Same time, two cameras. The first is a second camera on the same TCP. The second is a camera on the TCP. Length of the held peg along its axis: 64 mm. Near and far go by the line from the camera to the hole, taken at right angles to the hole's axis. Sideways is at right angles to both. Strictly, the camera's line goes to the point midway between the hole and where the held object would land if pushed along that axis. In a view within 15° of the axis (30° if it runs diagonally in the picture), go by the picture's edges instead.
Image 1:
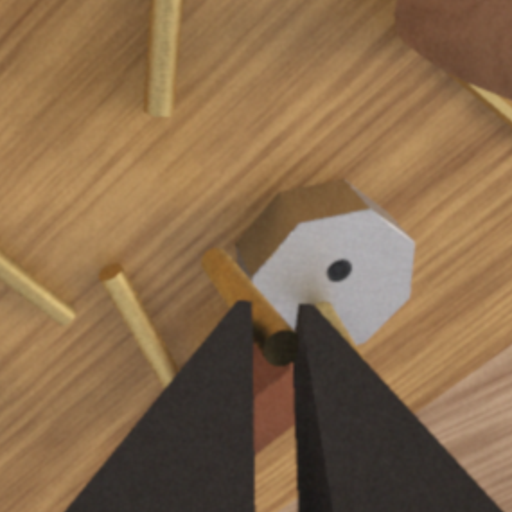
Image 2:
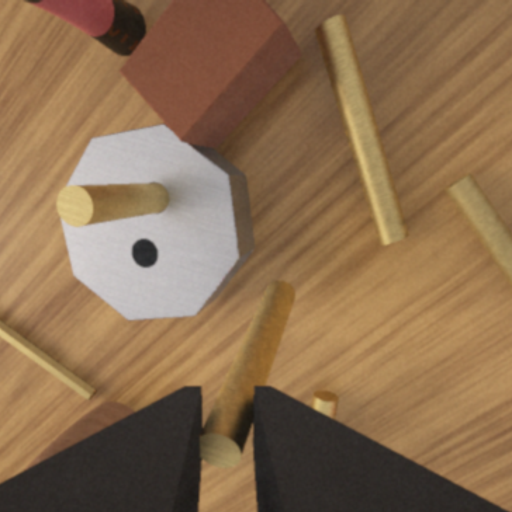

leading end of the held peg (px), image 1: (215, 261)
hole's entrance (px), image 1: (339, 270)
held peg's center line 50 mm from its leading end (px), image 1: (263, 324)
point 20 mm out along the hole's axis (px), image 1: (363, 305)
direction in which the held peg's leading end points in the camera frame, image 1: [-0.25, -0.34, 0.91]
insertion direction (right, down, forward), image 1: [-0.23, -0.57, 0.79]
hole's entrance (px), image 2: (144, 253)
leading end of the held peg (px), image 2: (280, 294)
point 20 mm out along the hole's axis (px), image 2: (114, 263)
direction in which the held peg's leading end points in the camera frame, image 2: [0.27, -0.53, 0.80]
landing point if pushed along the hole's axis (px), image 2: (282, 292)
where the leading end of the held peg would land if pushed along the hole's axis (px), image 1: (213, 257)
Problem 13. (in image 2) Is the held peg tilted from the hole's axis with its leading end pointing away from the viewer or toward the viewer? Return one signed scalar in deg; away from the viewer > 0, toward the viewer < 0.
-9
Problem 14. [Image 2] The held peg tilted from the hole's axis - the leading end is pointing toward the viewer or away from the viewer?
toward
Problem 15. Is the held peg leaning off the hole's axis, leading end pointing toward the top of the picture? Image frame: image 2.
yes
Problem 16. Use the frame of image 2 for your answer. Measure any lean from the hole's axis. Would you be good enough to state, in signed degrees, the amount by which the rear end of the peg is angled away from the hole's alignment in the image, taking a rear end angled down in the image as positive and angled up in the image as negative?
+12°
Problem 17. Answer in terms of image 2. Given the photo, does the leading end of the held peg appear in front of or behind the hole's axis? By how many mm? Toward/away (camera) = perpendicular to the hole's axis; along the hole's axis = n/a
in front, 32 mm
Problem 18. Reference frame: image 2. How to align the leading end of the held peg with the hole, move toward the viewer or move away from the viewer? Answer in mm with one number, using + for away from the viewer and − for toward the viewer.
32
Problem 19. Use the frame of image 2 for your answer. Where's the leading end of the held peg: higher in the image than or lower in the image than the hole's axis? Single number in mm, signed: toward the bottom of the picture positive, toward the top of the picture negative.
31
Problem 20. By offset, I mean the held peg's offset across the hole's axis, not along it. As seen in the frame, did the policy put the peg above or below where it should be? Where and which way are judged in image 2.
Below
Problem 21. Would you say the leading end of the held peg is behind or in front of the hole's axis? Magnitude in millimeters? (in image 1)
in front, 30 mm
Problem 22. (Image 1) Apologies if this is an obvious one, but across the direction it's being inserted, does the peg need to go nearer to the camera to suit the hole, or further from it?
further
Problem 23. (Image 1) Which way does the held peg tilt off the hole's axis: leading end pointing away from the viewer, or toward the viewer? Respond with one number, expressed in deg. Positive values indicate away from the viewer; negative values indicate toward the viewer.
13
